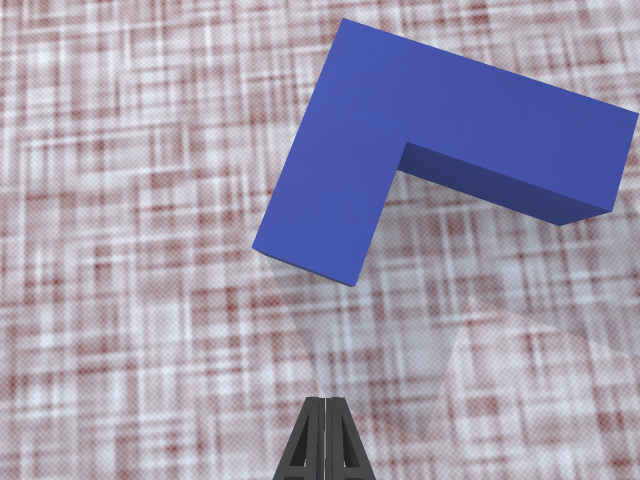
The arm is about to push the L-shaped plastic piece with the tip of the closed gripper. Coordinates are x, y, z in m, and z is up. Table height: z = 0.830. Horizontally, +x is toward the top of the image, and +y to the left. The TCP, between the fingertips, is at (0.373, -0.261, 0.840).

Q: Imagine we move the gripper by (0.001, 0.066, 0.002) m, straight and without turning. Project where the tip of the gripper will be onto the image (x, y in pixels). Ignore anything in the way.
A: (63, 407)

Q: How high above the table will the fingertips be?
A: 0.012 m

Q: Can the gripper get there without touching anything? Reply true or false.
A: true

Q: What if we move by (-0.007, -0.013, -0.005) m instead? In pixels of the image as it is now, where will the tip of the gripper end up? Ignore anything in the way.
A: (374, 431)

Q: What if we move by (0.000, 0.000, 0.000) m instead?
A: (325, 412)
